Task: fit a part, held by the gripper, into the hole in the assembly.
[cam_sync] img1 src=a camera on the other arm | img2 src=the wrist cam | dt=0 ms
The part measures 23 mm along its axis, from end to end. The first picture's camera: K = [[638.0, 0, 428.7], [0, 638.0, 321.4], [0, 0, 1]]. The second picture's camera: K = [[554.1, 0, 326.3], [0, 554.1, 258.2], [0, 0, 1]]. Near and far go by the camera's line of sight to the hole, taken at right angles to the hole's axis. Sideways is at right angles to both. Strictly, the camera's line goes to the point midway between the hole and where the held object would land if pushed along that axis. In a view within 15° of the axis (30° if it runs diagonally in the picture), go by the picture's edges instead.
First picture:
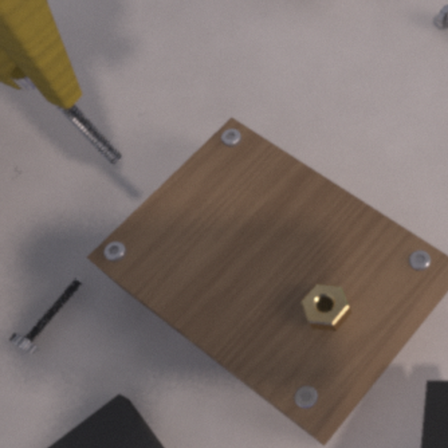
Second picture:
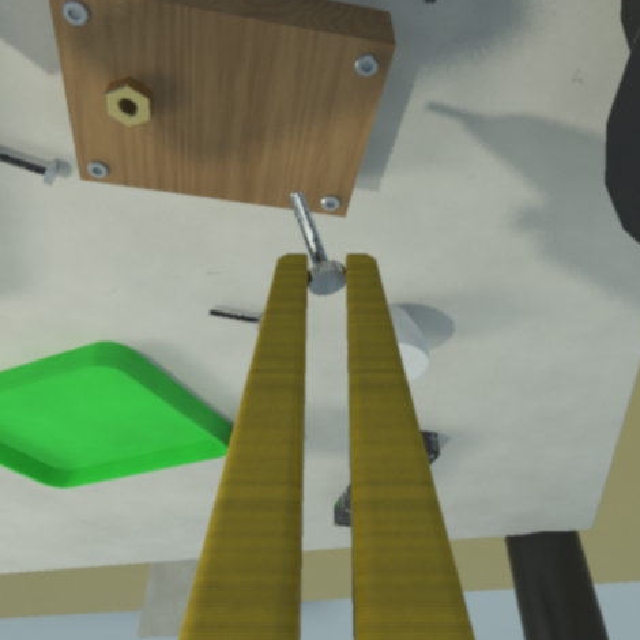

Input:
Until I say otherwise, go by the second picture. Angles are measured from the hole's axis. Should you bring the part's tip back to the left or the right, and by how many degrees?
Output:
The right, 16.1°
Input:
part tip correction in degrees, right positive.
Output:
16.1
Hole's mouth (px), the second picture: [127, 107]
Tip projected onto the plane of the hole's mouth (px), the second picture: [301, 108]
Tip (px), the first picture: [116, 159]
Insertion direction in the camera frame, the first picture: [0.04, 0.37, 0.93]
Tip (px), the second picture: [296, 196]
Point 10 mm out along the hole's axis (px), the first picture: [315, 285]
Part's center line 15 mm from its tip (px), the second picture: [316, 251]
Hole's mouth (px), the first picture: [324, 303]
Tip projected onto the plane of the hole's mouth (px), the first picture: [179, 238]
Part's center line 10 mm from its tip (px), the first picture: [80, 121]
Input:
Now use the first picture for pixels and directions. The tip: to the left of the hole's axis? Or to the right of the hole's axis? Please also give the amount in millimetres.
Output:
Left, 20.2 mm
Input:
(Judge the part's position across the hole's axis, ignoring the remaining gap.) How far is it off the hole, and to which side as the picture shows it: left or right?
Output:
20.2 mm to the left
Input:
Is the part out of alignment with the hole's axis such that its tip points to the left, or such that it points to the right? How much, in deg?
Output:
Right, 5.7°
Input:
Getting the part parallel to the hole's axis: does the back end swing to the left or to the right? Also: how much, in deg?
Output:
Right, 5.7°
